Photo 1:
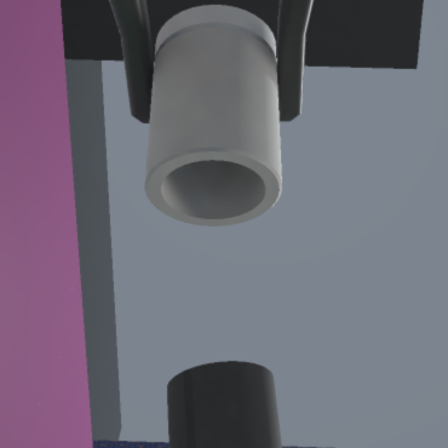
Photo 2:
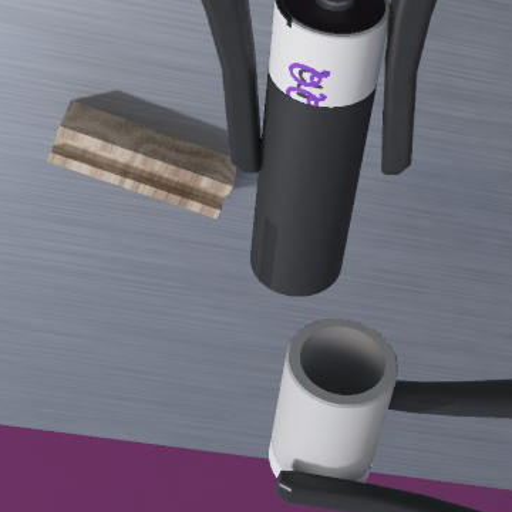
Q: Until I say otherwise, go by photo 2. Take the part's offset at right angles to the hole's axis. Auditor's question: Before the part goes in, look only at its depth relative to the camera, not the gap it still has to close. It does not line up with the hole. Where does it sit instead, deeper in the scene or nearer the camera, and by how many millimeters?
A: Nearer the camera, 2.1 mm
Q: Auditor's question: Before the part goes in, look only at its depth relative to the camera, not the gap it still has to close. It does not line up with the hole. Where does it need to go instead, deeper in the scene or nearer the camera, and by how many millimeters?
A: Deeper in the scene, 2.1 mm
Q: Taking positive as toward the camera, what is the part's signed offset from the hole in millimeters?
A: +2.1 mm
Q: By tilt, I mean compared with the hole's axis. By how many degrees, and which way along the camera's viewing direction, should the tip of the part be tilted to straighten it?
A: 5.1° toward the camera
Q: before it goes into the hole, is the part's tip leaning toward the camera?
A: no
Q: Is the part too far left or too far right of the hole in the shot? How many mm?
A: Left, 10.7 mm
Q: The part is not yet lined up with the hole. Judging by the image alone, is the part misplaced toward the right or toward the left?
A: Toward the left
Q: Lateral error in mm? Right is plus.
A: -10.7 mm
